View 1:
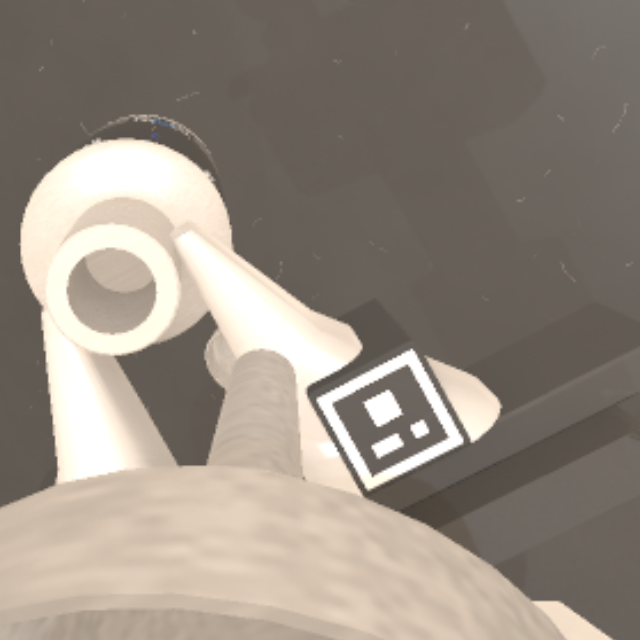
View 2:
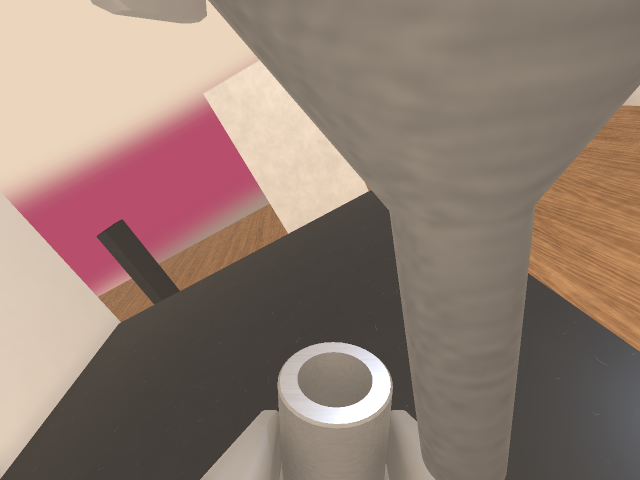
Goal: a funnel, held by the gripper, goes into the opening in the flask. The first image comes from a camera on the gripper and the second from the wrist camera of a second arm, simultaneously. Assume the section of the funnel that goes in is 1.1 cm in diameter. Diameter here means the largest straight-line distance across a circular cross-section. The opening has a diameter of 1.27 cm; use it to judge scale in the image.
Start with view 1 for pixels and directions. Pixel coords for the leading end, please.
(263,378)
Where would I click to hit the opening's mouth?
(111,291)
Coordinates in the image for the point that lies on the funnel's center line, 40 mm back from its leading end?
(242,593)
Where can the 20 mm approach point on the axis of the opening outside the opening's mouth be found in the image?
(95,342)
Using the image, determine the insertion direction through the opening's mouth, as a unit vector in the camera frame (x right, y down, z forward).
[0.01, -0.19, 0.98]
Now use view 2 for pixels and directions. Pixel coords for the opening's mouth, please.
(334,377)
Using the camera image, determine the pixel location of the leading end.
(462,454)
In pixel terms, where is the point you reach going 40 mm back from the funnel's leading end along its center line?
(454,55)
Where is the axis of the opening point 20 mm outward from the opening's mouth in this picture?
(336,270)
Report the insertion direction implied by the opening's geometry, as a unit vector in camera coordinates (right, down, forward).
[0.00, 0.94, 0.35]
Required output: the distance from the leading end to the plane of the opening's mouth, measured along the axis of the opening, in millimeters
6.8 mm
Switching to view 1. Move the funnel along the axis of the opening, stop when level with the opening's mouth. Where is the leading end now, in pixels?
(258,359)
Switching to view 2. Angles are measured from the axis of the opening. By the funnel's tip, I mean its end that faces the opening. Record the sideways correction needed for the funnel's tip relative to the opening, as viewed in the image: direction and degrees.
Left, 9°
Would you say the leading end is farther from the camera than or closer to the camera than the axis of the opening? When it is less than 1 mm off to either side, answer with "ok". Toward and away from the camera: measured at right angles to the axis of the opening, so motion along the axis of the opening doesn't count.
Closer
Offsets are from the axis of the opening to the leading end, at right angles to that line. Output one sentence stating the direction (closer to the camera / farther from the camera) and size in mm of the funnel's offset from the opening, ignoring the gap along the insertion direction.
The funnel is 15.4 mm closer to the camera.
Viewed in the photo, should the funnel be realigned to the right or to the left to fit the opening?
Left
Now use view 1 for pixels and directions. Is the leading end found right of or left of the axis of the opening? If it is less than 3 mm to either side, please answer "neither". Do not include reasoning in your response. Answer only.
Right
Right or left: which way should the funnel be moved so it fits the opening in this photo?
left
